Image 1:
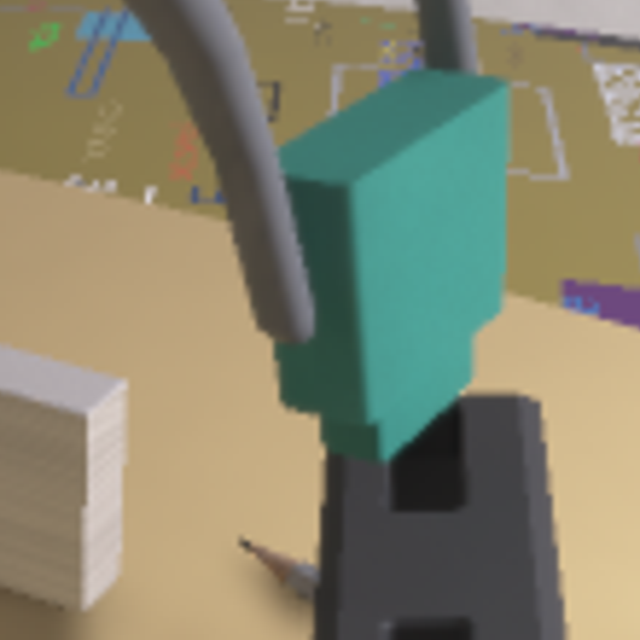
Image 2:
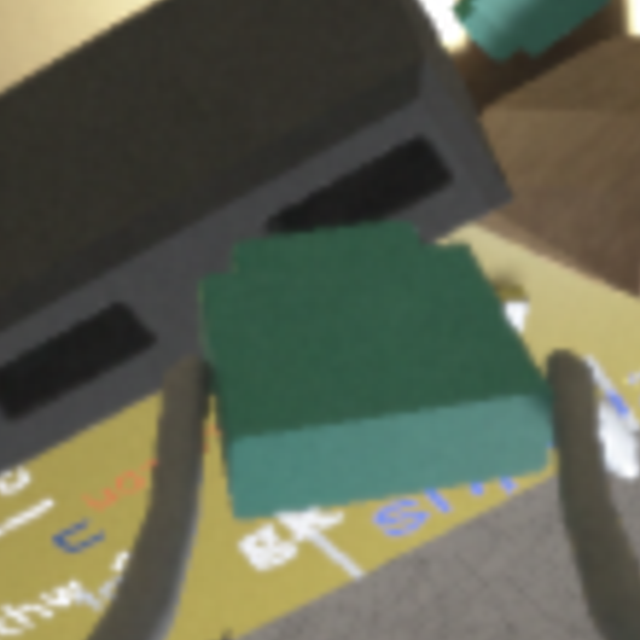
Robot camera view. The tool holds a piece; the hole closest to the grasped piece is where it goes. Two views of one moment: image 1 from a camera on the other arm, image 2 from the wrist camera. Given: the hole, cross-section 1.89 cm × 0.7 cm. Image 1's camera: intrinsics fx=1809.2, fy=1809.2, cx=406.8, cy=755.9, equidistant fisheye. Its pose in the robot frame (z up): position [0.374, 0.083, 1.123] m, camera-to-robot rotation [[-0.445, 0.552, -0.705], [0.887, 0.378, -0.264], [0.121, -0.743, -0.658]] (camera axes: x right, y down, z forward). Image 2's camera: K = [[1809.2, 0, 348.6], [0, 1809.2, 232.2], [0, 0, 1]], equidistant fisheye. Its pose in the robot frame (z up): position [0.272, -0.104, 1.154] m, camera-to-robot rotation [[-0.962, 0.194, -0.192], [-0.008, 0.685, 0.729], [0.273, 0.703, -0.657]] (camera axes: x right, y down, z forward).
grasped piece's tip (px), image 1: (400, 414)
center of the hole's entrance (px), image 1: (424, 453)
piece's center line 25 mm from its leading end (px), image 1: (388, 162)
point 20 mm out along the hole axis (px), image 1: (417, 269)
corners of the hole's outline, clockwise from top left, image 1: (389, 404), (458, 402), (463, 507), (387, 509)
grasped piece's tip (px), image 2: (321, 255)
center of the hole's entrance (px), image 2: (356, 201)
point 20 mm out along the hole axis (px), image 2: (399, 331)
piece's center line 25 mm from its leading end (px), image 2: (383, 427)
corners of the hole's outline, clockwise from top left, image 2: (260, 224), (422, 134), (452, 179), (293, 267)
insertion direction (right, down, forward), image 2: [-0.19, -0.62, 0.76]
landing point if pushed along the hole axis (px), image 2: (308, 210)
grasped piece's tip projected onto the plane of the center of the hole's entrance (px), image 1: (403, 480)

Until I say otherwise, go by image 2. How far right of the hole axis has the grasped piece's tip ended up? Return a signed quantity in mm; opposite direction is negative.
-4.9

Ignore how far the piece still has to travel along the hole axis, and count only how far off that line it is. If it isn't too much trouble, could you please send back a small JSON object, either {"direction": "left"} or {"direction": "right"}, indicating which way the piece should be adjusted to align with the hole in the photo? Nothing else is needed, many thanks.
{"direction": "right"}

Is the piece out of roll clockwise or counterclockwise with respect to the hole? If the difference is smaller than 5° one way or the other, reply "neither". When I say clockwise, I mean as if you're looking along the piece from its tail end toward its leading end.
clockwise

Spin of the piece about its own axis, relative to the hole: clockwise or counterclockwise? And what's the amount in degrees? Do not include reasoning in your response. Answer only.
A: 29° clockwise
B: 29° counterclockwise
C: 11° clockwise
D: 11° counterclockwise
A

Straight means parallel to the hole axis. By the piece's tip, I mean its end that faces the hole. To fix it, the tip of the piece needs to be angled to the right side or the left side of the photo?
It needs to be angled to the right side.

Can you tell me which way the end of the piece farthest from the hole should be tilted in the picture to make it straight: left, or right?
Left

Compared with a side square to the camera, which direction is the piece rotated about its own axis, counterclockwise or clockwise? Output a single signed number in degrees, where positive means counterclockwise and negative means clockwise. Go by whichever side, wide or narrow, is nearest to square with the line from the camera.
-16

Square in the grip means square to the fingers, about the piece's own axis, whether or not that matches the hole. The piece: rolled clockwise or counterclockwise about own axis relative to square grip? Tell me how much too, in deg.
clockwise, 2°

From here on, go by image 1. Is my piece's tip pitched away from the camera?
No.

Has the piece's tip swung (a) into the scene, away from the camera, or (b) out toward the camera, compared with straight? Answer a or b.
b
